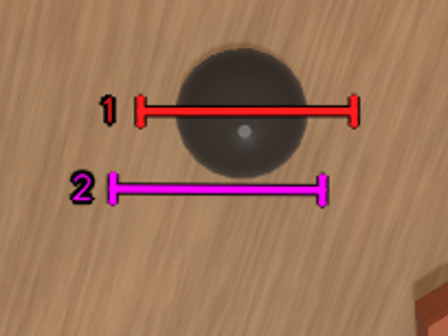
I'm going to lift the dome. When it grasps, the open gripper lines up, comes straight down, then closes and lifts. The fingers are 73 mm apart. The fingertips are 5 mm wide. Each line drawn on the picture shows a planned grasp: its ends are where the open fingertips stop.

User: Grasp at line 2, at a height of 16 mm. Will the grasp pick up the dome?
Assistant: No.
